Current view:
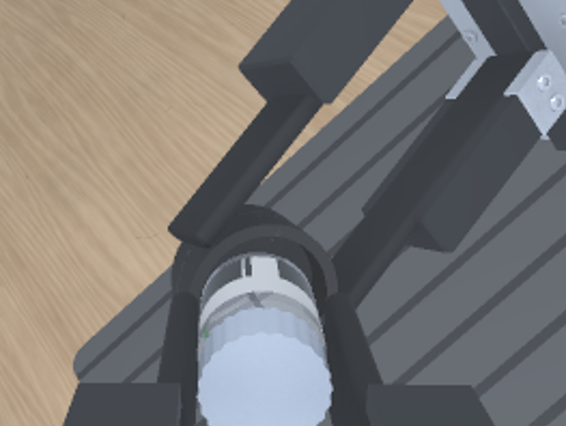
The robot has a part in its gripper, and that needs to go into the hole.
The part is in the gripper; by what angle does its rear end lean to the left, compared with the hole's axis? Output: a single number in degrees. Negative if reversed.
14.8
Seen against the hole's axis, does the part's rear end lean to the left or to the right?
left
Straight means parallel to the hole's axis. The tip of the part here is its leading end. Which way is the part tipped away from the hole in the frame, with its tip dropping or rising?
rising
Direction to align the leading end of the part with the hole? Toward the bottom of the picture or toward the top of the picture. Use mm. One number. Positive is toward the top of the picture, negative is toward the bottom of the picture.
-4
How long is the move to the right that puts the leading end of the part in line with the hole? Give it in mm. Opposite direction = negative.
5
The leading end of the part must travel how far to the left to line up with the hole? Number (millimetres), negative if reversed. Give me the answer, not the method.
-5
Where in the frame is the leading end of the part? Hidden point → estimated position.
[256, 303]
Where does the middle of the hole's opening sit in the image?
[264, 301]
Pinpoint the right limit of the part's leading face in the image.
[304, 303]
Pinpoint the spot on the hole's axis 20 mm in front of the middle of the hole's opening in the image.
[289, 329]
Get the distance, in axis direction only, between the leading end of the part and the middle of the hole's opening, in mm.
10 mm
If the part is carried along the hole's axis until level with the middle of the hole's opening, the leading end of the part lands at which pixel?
[245, 289]
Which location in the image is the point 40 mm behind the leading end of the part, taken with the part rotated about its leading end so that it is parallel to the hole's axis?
[314, 370]
